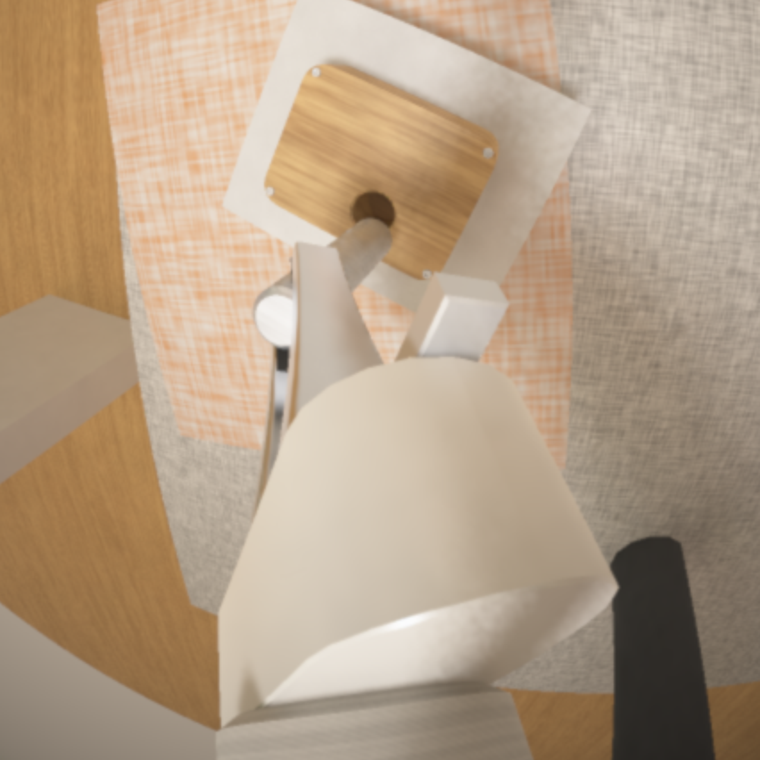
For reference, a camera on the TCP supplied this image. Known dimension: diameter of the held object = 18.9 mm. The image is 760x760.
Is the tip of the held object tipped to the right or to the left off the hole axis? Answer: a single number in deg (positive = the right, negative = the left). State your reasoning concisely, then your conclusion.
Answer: Tip at [372, 238]
50 mm back along its center line: [337, 269]
If it were straight, that would be at [334, 277]
The difference has a component of 3.2 px to the right
At about 2.64 px/mm, that's 3.2 / 2.64 = 1.2 mm
Its back end leans asin(1.2 / 50) = 1° that way, so its tip points to the left
Answer: -1
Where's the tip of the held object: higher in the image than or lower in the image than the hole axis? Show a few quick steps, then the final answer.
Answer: Tip at [372, 238], hole at [372, 213]
Gap along the axis ≈ 16.1 mm
Pushed straight in, it lands at [381, 228]
Its miss has a component of 14.3 px toward the bottom of the picture
Scale that way ≈ 2.03 px/mm
Offset = 14.3 / 2.03 = 7.0 mm
Answer: Lower
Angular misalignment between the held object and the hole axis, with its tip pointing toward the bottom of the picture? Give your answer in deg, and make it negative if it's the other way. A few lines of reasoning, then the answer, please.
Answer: Tip at [372, 238]
50 mm back along its center line: [337, 269]
If it were straight, that would be at [334, 277]
The difference has a component of 8.1 px toward the top of the picture
At about 2.57 px/mm, that's 8.1 / 2.57 = 3.2 mm
Its back end leans asin(3.2 / 50) = 4° that way, so its tip points toward the bottom of the picture
Answer: +4
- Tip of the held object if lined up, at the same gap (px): [362, 222]
